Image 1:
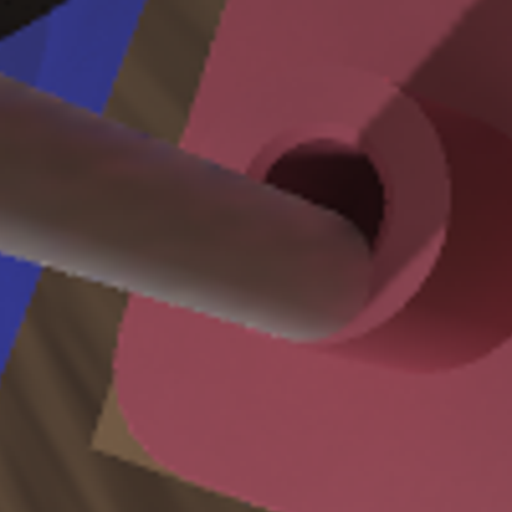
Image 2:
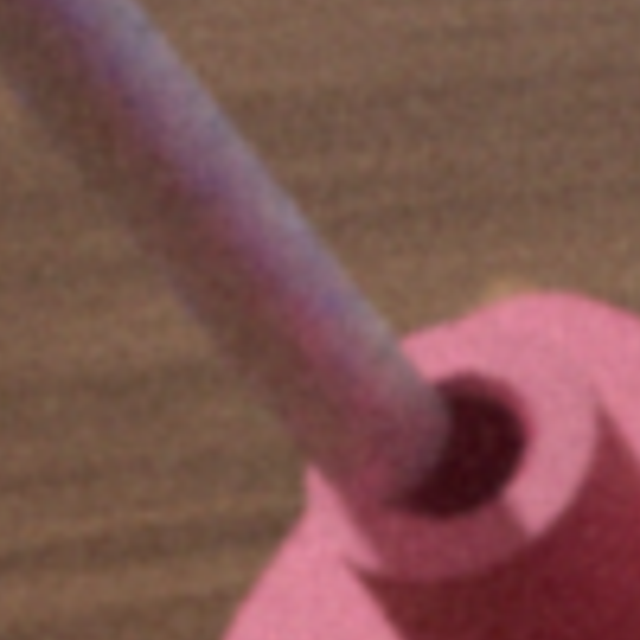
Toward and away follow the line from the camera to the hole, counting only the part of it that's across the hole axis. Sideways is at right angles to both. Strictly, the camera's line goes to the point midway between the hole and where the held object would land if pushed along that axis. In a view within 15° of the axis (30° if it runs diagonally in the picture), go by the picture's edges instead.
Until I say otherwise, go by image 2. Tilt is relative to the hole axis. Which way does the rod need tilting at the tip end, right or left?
Left
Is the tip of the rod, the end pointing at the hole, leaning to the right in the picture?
Yes
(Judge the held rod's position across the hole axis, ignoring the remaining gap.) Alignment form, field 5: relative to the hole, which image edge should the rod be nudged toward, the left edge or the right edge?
Right edge
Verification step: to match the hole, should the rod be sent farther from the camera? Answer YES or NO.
NO
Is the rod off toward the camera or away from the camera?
away from the camera
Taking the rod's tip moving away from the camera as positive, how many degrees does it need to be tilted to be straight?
-3°
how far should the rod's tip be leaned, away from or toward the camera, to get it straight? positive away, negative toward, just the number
-3°
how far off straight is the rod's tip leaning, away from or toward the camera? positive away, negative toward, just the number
+3°
